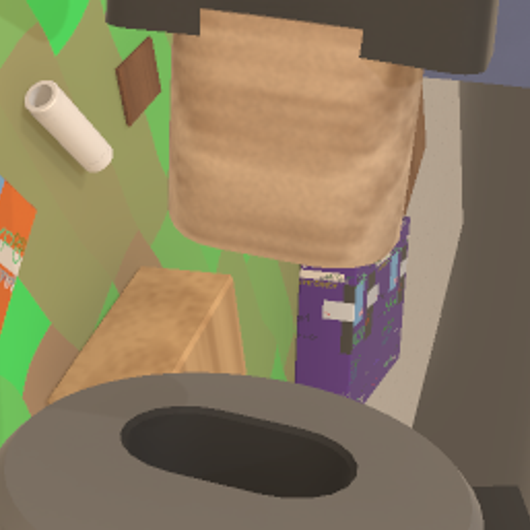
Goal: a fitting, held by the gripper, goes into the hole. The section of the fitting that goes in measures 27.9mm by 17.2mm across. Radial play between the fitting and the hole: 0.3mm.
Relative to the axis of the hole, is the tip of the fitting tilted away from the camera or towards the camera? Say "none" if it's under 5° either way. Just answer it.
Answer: Away
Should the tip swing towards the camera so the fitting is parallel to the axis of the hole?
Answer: Yes
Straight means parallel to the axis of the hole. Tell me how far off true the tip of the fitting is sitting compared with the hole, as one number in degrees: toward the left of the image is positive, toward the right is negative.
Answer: -3°
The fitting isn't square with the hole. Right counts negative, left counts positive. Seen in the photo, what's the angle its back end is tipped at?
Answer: 3°
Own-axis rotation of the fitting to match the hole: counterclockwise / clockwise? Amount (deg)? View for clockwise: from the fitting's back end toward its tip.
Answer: 0°
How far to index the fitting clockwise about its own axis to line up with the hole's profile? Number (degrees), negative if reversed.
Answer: 0
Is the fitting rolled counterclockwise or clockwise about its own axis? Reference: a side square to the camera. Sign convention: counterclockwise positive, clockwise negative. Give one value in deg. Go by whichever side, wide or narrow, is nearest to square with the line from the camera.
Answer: -14
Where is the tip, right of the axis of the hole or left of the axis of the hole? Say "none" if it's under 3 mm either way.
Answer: none
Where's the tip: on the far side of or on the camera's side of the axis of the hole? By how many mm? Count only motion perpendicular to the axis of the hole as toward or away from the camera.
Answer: 7.0 mm to the far side
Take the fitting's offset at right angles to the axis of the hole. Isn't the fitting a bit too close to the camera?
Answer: No
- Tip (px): (282, 228)
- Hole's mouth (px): (238, 448)
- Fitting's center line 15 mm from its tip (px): (292, 110)
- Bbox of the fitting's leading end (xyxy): [175, 193, 392, 268]
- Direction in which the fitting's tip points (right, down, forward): [-0.08, 0.74, 0.67]
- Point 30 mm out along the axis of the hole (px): (267, 210)
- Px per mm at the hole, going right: 8.1
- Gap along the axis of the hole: 26.4 mm
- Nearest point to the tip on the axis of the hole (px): (263, 241)
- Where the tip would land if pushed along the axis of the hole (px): (256, 425)
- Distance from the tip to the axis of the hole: 7.3 mm
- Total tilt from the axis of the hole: 12°
